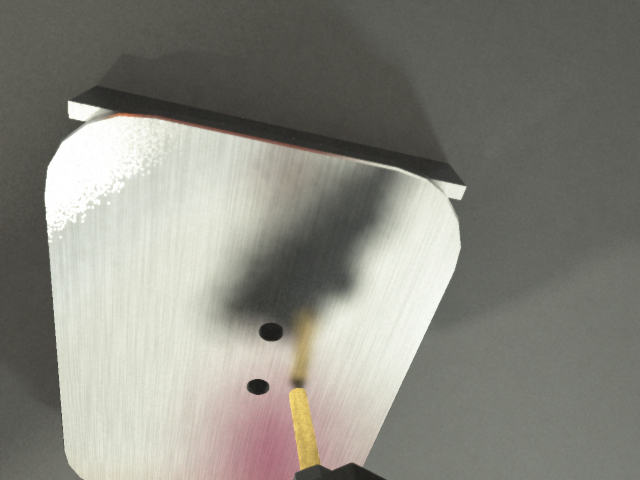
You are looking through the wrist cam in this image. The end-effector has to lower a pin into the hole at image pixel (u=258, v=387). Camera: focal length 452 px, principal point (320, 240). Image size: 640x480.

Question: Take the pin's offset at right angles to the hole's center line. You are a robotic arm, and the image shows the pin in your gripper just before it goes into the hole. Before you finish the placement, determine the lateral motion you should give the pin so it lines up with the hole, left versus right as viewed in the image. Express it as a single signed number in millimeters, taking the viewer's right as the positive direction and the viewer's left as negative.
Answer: -9.7 mm
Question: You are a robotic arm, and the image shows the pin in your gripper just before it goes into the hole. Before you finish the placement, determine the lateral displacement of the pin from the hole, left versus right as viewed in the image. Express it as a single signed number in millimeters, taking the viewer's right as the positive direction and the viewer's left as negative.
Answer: +9.7 mm
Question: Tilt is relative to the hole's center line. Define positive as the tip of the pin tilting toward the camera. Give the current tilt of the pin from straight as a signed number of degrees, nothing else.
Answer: -4.4
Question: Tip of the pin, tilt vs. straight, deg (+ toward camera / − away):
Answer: -4.4°
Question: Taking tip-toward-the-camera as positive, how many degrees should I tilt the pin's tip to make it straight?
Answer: 4.4 degrees
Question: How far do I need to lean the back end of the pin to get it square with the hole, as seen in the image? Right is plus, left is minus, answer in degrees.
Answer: -7.9°
